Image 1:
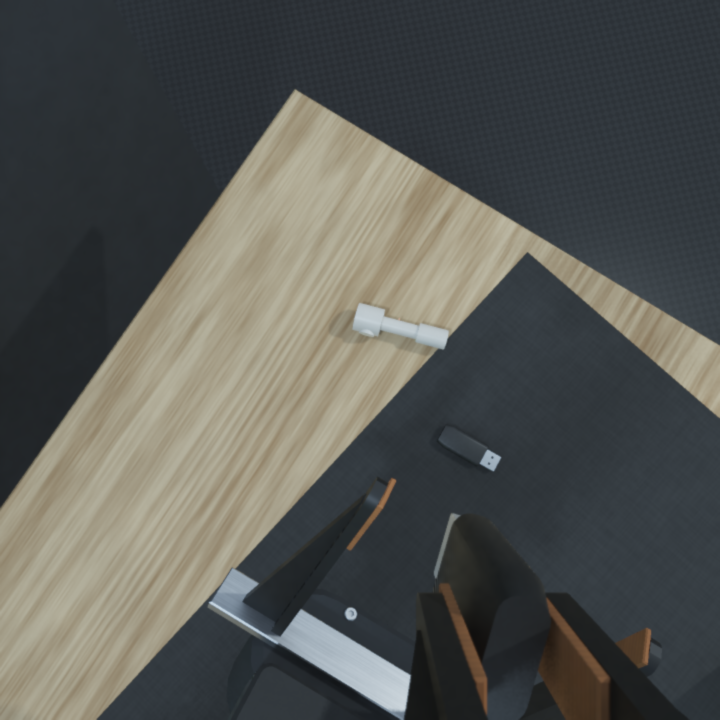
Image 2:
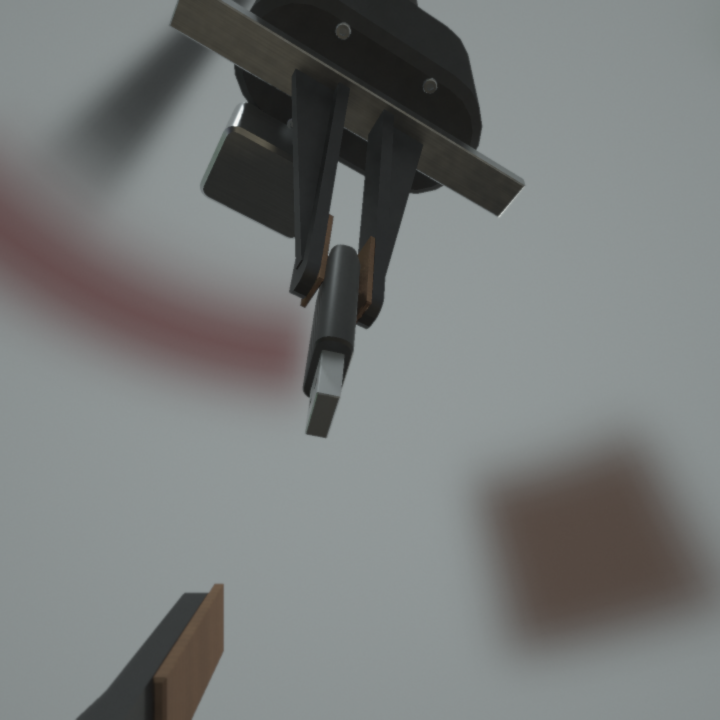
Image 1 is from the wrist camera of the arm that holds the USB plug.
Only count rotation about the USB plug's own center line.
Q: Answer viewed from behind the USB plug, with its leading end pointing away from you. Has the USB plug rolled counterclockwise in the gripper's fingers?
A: No
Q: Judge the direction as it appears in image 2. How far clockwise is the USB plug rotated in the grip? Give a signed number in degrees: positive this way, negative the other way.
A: -16
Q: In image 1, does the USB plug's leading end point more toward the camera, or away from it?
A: Away
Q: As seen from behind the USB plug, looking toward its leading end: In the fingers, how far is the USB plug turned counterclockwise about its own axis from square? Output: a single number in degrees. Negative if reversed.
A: -16
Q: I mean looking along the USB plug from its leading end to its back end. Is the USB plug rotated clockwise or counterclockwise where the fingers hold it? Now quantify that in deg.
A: 16° counterclockwise
